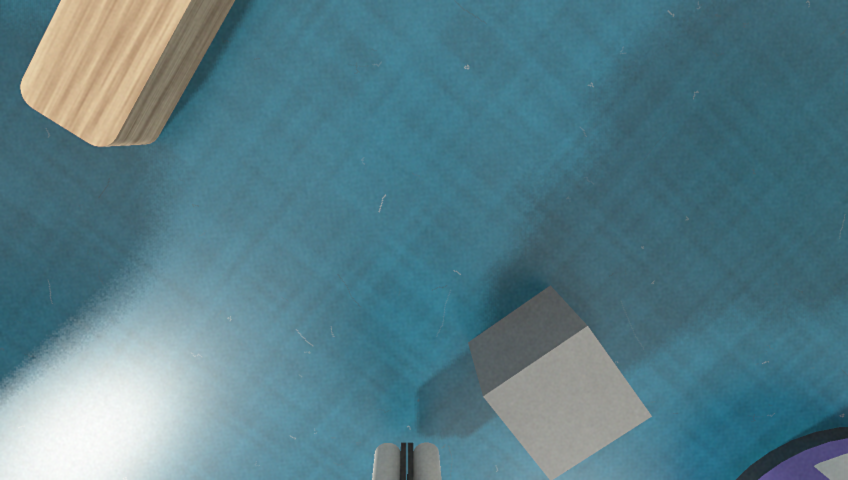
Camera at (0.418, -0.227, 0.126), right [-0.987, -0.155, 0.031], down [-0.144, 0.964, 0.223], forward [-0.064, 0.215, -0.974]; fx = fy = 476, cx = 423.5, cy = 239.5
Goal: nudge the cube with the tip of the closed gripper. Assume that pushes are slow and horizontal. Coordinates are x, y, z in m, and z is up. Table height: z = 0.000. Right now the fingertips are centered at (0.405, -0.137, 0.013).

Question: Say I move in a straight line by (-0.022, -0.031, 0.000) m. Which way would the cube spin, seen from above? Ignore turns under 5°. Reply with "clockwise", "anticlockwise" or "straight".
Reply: clockwise
